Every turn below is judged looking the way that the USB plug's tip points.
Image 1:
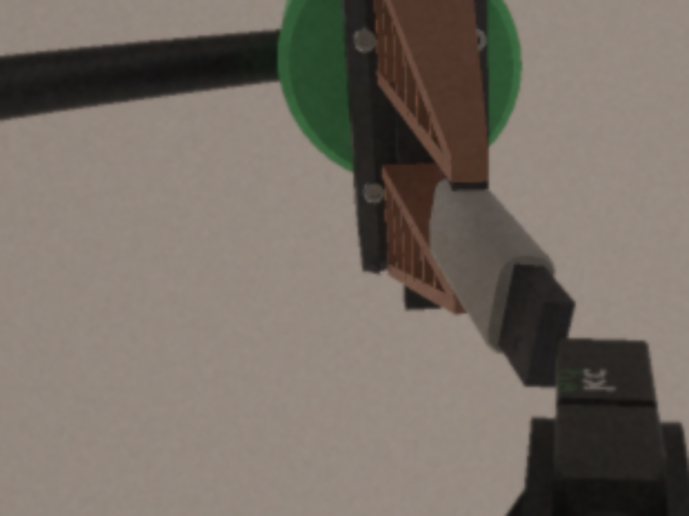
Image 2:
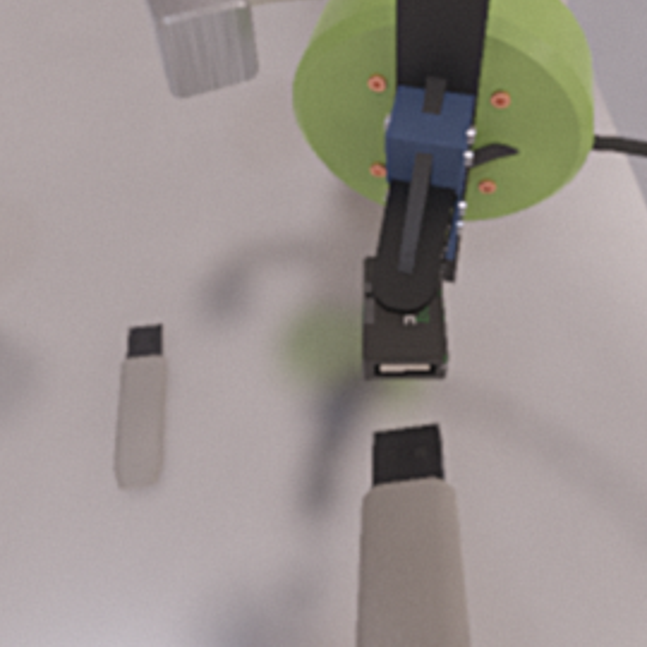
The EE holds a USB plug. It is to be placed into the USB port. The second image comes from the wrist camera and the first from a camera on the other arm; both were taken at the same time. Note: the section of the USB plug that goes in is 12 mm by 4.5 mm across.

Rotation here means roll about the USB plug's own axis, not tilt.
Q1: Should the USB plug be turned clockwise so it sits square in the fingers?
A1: yes
